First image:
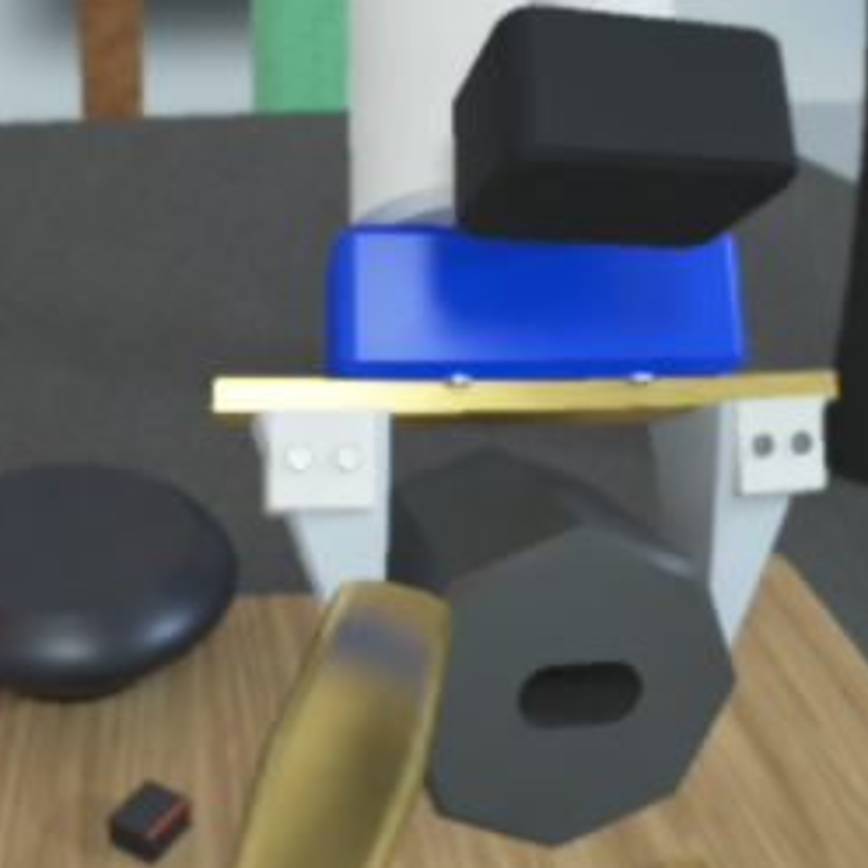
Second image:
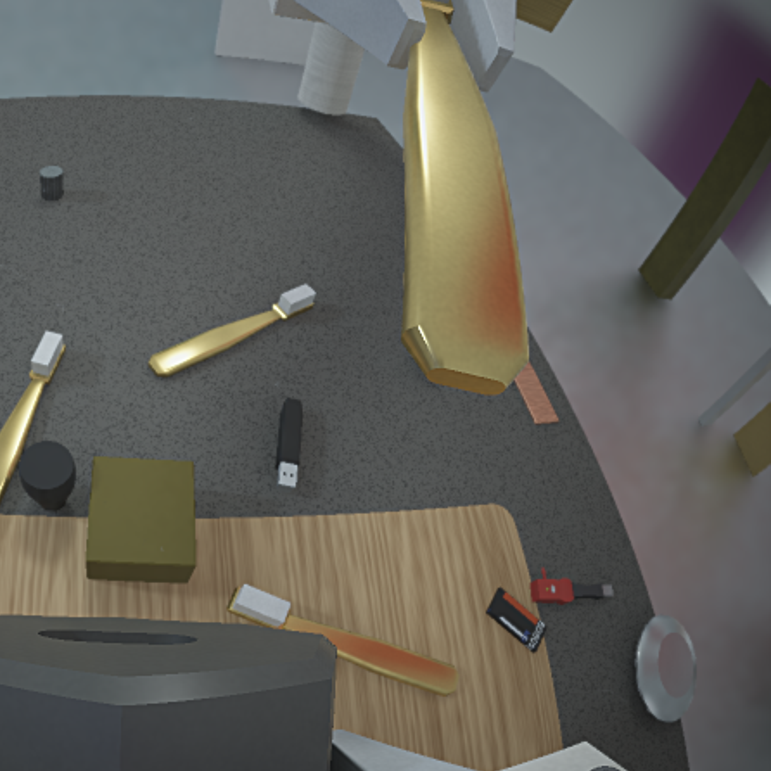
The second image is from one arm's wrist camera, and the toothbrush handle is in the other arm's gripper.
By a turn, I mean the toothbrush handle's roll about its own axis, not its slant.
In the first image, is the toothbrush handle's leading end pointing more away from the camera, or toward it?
Away
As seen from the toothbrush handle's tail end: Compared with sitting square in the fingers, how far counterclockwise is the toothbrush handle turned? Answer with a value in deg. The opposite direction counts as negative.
-10
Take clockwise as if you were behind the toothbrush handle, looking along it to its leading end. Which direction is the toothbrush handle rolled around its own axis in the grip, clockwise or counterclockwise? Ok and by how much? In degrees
10 degrees clockwise
